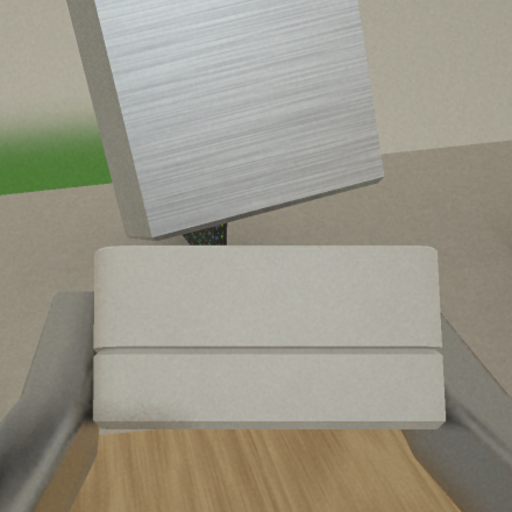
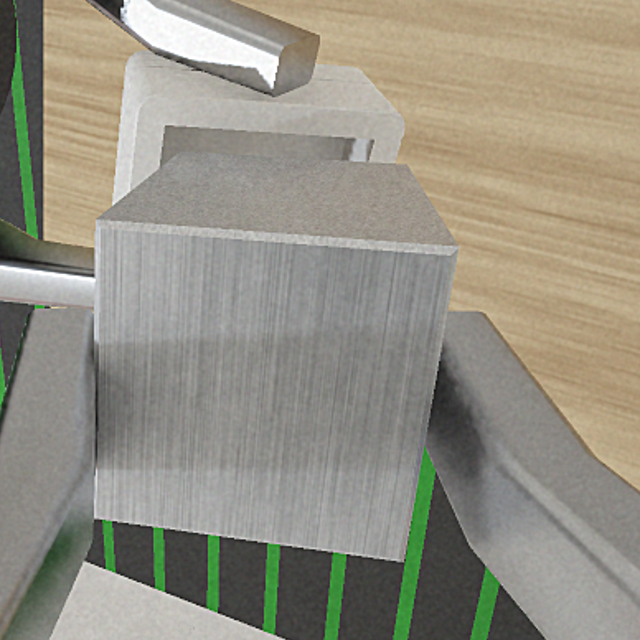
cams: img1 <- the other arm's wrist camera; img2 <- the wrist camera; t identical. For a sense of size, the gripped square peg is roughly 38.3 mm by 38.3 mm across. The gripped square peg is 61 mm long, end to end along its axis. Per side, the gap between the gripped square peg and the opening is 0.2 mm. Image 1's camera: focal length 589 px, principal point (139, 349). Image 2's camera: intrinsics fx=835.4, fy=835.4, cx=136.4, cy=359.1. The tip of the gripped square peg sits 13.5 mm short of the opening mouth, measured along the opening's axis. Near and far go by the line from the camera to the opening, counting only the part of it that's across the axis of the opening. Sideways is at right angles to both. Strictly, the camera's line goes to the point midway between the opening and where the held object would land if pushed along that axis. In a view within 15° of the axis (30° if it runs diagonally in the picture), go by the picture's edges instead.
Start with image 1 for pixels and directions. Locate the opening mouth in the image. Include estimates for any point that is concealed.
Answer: (240, 282)
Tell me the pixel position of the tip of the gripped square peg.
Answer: (235, 214)
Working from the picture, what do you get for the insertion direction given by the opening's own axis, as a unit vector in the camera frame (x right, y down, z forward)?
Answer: [0.00, 1.00, -0.10]
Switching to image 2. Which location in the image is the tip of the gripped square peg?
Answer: (281, 265)
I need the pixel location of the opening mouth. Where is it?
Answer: (251, 228)
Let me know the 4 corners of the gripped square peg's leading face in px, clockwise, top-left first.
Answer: (185, 155), (401, 168), (372, 369), (175, 349)
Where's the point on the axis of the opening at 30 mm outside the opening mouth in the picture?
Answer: (286, 316)
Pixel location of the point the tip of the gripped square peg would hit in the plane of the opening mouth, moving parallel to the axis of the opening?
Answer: (265, 228)
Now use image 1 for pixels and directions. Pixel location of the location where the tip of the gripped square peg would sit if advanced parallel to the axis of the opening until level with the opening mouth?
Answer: (237, 285)
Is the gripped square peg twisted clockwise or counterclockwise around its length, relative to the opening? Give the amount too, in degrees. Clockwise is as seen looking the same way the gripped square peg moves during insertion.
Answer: counterclockwise, 5.3°
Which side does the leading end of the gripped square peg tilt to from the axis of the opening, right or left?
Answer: right
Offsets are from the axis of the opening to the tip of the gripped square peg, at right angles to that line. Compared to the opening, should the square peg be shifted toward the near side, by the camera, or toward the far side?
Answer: Toward the near side, 3 mm.
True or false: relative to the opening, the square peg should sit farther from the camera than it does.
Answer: False
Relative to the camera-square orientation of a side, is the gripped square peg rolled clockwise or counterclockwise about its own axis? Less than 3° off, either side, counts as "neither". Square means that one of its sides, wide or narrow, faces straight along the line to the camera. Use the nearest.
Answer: counterclockwise
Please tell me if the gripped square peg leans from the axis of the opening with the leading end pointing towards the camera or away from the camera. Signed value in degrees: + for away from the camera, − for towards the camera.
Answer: 20.9
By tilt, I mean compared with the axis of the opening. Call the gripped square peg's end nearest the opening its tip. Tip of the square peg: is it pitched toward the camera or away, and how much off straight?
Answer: Away, 20.9°
